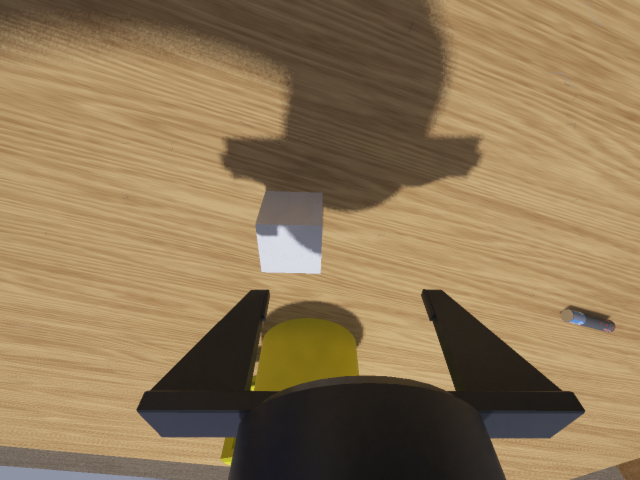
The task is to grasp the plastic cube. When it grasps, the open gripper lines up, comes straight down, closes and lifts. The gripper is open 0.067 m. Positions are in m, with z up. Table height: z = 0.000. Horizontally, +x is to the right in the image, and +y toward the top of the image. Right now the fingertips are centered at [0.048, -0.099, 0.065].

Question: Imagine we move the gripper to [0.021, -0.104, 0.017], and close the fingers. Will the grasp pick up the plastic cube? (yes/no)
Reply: yes

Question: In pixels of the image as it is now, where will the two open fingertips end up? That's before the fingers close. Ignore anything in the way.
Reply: [235, 235] and [350, 235]

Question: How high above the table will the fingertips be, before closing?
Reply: 0.017 m

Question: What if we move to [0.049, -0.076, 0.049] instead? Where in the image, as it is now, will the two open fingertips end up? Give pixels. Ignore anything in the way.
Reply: [271, 229] and [424, 228]

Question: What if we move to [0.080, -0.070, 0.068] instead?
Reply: [345, 247] and [527, 247]

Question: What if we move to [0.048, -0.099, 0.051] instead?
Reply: [273, 269] and [413, 269]

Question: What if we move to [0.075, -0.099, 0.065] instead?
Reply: [330, 292] and [483, 292]
